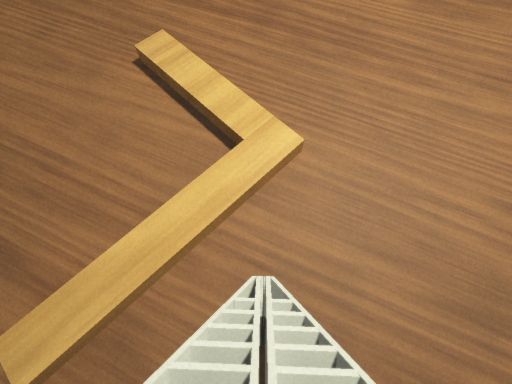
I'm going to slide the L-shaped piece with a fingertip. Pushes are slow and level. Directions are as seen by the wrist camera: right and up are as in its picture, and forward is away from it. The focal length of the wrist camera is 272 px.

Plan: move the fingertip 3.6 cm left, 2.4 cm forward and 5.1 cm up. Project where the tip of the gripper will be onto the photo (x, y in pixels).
(195, 176)

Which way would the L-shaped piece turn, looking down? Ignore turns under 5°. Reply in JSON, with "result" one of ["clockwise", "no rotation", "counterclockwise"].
{"result": "no rotation"}

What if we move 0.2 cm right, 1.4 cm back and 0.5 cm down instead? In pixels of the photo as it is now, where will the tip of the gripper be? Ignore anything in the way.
(269, 313)

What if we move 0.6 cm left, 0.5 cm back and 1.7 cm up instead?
(249, 251)
